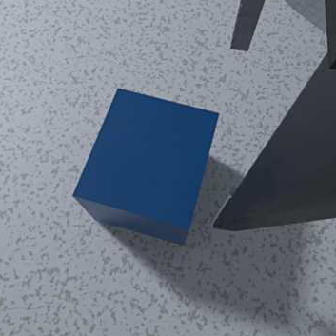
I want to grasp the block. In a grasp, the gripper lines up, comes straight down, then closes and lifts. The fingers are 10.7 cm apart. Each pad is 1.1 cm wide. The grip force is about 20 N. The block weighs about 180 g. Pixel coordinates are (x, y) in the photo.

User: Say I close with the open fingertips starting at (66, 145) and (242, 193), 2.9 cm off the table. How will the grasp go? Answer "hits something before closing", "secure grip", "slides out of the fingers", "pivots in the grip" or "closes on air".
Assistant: secure grip
